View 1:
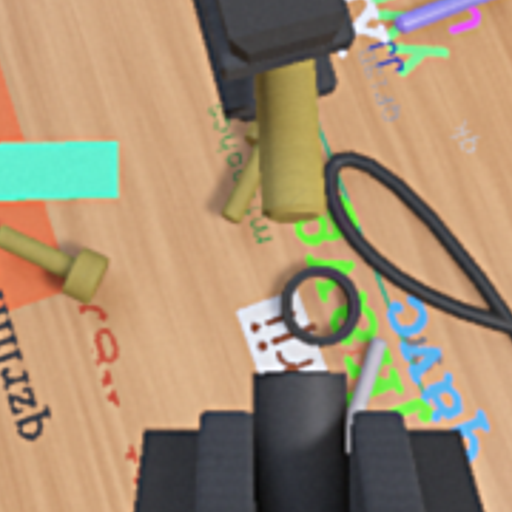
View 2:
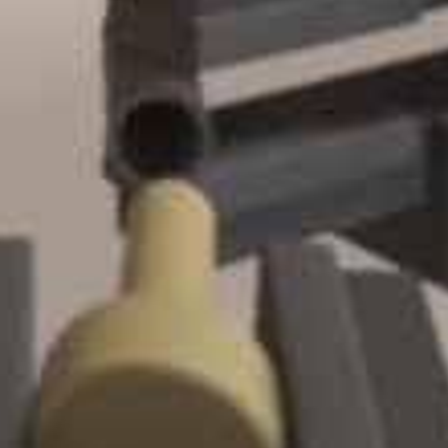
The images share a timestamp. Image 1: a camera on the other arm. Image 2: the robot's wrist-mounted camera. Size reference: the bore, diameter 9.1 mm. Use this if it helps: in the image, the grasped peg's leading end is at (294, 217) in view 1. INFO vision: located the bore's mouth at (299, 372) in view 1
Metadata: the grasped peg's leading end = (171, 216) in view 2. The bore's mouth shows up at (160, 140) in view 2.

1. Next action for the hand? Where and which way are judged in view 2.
Swing the grasped peg's back end 5.8° right, pivoting on its tip. Then push it straight in.
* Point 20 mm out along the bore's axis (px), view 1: (296, 207)
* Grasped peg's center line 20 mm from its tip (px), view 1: (284, 69)
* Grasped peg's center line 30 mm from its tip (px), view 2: (157, 401)
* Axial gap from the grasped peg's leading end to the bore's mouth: 19 mm
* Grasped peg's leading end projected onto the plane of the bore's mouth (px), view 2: (160, 143)
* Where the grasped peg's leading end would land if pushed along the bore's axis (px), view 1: (296, 372)
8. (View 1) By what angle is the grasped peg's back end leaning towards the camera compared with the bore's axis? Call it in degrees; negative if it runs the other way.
-5.3
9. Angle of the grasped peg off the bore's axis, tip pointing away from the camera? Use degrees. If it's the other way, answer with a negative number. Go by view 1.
-5.3
